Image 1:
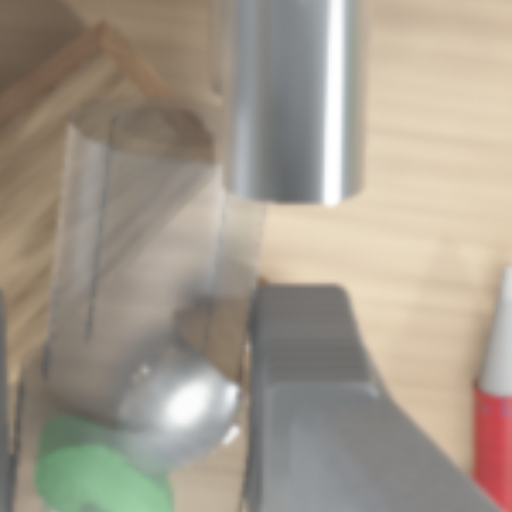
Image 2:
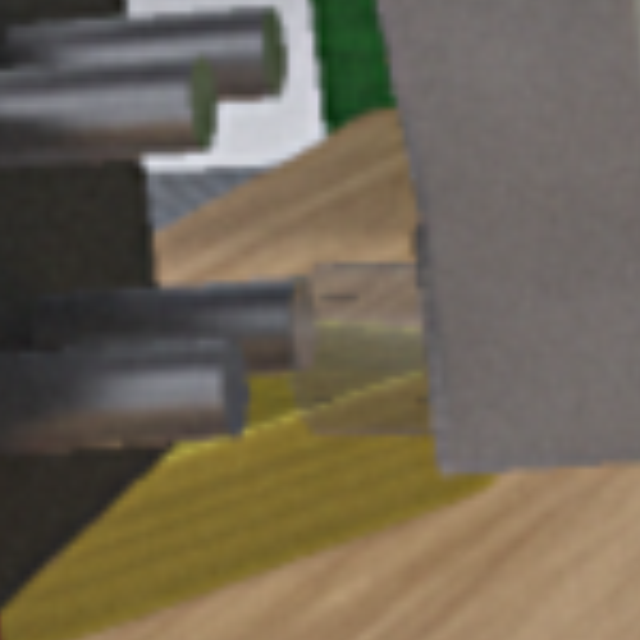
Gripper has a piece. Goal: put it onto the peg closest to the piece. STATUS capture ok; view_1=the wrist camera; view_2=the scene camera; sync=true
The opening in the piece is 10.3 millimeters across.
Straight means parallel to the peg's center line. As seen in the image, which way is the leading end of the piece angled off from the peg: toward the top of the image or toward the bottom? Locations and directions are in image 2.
top

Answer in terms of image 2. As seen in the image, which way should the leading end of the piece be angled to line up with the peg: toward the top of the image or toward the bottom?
bottom

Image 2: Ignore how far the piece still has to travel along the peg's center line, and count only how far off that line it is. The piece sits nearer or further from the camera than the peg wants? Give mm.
Nearer, 7.3 mm.

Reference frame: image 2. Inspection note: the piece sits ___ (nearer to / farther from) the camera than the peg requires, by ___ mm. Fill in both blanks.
Nearer to, 7.3 mm

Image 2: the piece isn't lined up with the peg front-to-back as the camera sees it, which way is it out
forward, toward the camera

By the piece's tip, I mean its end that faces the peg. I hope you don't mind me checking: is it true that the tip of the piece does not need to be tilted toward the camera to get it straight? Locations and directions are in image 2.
No

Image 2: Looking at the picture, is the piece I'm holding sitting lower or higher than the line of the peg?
lower
